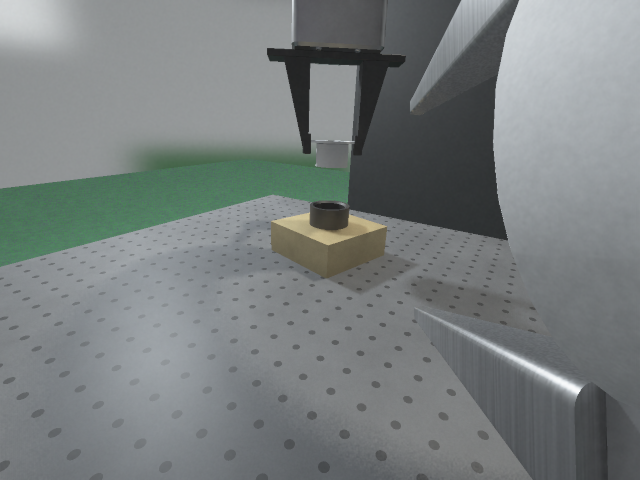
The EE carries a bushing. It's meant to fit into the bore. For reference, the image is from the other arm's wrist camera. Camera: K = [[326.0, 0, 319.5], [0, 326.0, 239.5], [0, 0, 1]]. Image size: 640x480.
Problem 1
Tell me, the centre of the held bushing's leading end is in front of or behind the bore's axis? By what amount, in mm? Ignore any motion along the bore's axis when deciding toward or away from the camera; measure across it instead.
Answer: Unclear from this view: probably between 6 mm in front and 11 mm behind. A closer look or another angle would help.
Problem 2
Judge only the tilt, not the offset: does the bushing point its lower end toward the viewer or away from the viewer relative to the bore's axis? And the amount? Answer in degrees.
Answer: toward, 3 degrees
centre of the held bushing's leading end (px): [331, 166]
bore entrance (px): [329, 205]
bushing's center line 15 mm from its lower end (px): [332, 151]
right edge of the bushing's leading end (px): [347, 167]
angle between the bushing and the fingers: 3 degrees
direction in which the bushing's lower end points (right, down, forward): [-0.04, 0.95, 0.31]
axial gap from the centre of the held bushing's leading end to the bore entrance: 40 mm
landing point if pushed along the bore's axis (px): [329, 205]
